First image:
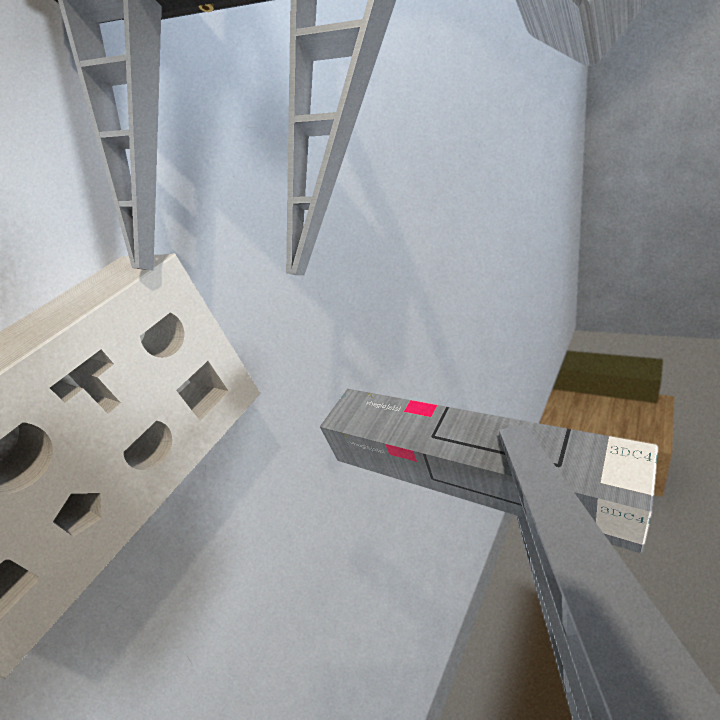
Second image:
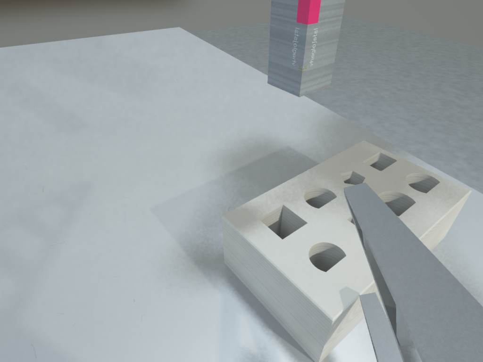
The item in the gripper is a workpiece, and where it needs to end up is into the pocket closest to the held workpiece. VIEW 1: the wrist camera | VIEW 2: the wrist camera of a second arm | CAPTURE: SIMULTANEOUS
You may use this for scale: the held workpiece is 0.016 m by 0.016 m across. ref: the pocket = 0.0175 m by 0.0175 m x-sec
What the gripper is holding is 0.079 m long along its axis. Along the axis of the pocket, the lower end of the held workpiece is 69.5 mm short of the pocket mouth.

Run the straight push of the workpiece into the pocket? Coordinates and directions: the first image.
Yes. It's lined up and straight, so guide it straight in.
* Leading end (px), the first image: [341, 424]
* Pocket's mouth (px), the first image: [204, 390]
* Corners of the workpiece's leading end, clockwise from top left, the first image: [346, 388], [361, 422], [336, 460], [318, 426]
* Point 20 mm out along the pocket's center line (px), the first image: [236, 398]
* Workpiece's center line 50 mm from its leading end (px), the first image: [505, 464]
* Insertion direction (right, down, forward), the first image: [-0.82, -0.12, 0.56]
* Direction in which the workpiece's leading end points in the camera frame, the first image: [-0.82, -0.12, 0.56]
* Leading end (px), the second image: [298, 85]
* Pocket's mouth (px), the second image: [282, 221]
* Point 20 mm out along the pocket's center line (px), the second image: [286, 190]
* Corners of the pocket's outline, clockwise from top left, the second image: [258, 219], [283, 204], [307, 223], [282, 239]
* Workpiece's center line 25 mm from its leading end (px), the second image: [307, 7]
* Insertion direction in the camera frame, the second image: [0.00, 0.78, 0.62]
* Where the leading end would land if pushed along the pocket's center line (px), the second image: [283, 221]
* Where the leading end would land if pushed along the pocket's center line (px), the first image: [203, 390]
